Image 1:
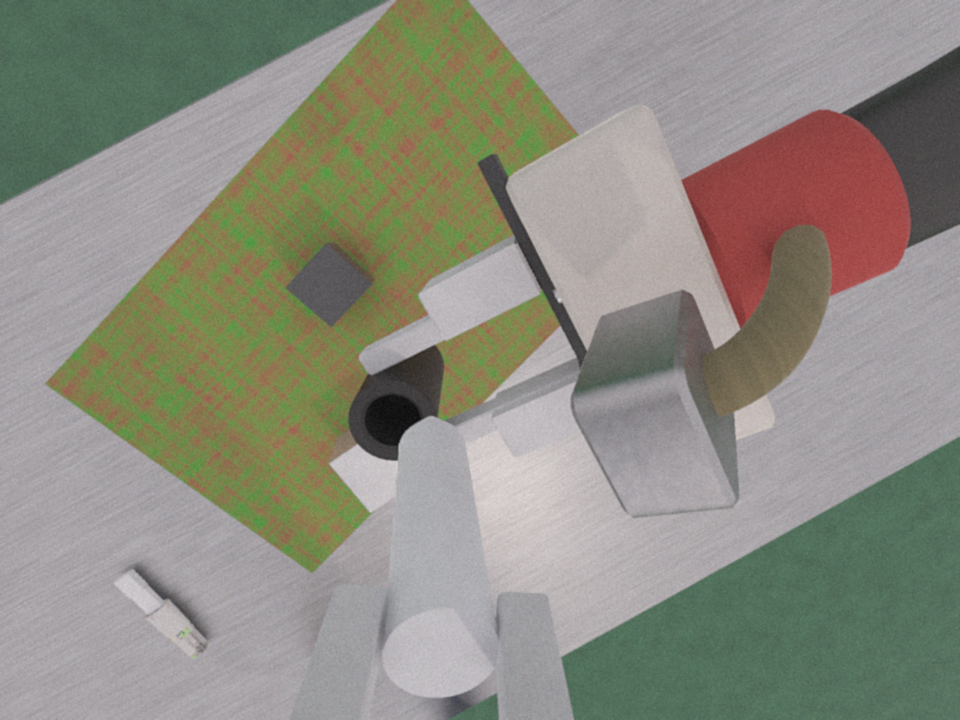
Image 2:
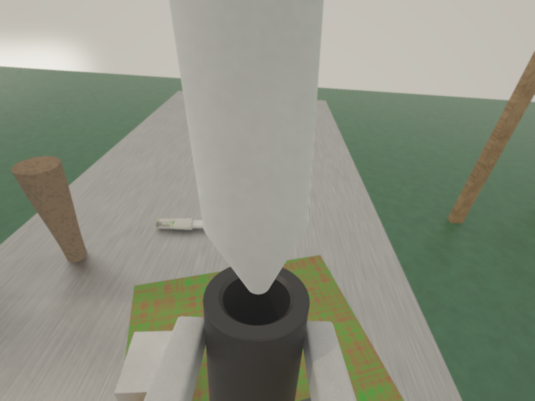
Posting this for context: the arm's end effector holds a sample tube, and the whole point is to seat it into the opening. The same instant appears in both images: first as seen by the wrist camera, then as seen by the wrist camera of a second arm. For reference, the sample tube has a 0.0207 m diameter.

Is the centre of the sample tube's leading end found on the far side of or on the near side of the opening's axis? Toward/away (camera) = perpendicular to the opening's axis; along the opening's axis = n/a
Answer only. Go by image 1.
near side
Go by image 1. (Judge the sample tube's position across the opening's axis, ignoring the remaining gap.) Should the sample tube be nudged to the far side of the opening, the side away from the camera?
Yes
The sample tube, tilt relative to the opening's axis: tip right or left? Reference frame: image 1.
left
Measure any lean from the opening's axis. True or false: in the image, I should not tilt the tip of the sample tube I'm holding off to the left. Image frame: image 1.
True
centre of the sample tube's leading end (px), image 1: [431, 423]
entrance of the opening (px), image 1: [392, 422]
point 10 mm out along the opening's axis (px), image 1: [388, 433]
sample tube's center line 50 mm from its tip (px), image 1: [435, 511]
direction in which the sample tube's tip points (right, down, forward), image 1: [-0.11, -0.33, 0.94]
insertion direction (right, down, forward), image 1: [-0.02, -0.31, 0.95]
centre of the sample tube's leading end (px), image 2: [258, 285]
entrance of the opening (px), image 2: [256, 294]
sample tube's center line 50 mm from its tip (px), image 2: [248, 36]
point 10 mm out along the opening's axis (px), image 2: [257, 269]
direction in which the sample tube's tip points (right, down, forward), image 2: [0.01, 0.87, 0.50]
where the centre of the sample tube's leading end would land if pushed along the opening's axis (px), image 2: [255, 347]
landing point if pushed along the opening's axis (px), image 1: [435, 399]
